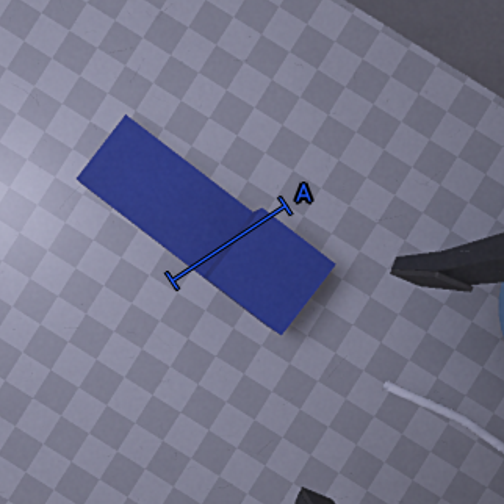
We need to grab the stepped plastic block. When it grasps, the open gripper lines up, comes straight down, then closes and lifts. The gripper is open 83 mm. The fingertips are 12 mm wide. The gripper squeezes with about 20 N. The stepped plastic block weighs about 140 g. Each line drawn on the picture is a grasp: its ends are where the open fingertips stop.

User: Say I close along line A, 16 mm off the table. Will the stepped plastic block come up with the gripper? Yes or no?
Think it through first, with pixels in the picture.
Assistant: Open fingertips: (172, 280) and (285, 205)
Way in: clear.
The fingers overlap it by 21 mm from their tips.
They meet a corner or a slope.
That's too steep for friction to hold.
Answer: No
